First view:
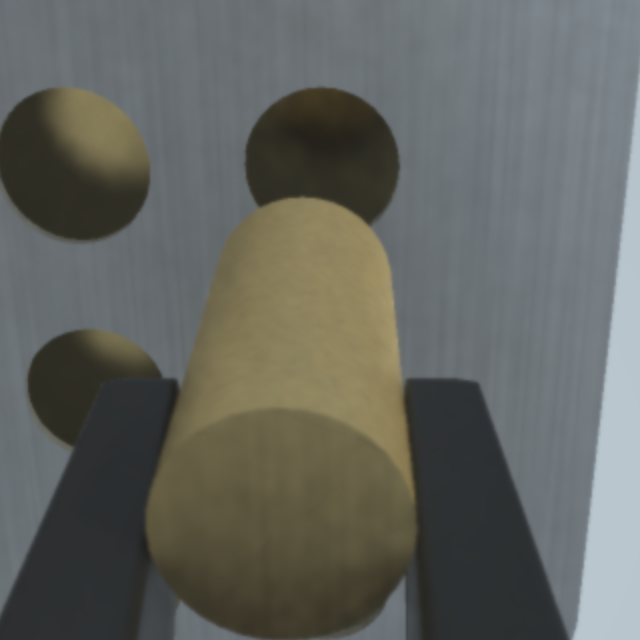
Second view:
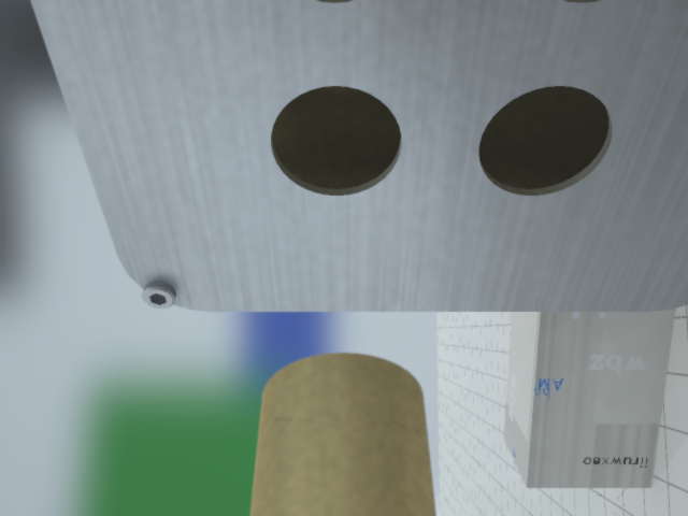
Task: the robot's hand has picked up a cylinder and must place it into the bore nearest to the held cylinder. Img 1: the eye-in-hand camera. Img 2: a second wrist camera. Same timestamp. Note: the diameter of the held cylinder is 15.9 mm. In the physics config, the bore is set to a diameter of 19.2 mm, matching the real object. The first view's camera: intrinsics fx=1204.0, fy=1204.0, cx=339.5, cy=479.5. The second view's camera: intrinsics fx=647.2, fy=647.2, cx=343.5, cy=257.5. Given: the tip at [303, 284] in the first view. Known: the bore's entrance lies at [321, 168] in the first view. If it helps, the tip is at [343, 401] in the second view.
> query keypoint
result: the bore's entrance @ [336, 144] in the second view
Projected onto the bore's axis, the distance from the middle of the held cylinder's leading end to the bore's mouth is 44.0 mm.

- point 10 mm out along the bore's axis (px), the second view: [335, 186]

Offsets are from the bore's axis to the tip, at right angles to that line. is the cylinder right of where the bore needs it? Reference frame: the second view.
yes

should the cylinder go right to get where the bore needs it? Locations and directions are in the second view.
no
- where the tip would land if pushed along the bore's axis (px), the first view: [313, 165]
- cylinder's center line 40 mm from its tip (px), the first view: [284, 499]
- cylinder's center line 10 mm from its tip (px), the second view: [343, 499]
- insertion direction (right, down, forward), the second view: [0.00, -0.70, 0.72]
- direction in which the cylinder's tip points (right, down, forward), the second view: [0.00, -0.70, 0.72]

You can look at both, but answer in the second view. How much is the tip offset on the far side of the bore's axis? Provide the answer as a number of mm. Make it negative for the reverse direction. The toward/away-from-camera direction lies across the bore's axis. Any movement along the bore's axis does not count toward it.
+0.2
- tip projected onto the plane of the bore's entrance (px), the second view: [343, 146]
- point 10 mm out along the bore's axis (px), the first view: [320, 189]
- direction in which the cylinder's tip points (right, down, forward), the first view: [0.00, -0.47, 0.88]
